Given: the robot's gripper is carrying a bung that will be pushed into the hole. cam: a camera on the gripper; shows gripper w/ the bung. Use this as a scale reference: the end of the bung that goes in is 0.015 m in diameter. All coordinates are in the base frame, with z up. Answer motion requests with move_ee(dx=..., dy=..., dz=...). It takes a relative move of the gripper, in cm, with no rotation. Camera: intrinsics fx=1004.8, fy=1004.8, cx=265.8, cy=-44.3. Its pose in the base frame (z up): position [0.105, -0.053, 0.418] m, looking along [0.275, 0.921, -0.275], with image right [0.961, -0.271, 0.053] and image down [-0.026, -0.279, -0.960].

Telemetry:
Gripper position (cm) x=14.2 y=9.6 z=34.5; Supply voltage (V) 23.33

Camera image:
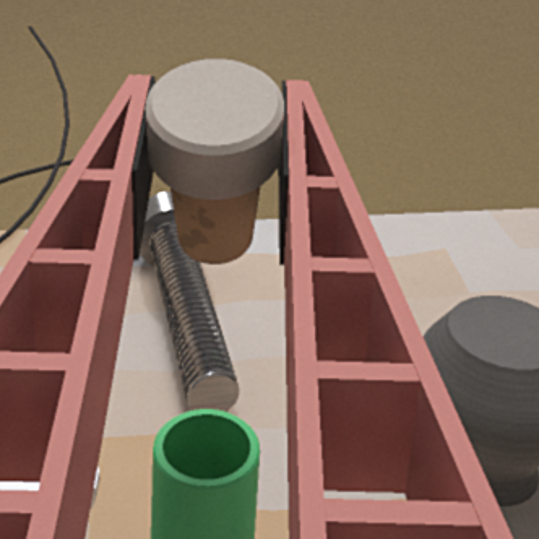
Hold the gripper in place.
move_ee(dx=0.0, dy=0.0, dz=0.0)
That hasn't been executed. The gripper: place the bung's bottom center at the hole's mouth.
move_ee(dx=-0.1, dy=-0.5, dz=-3.9)
